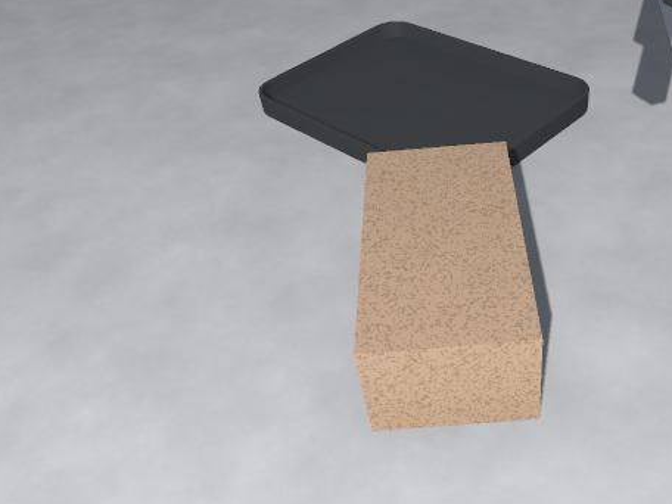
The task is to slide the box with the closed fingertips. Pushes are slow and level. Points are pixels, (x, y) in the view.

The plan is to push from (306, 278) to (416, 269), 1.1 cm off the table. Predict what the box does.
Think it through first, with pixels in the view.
In the view, it goes mostly right.
The center of mass is at (445, 273). Projected to the push's height, it's at (447, 298).
The push's line passes above the center of mass.
Pushing right, above the center of mass, turns it clockwise.
Answer: It slides, and turns clockwise by about 20° (seen from above).
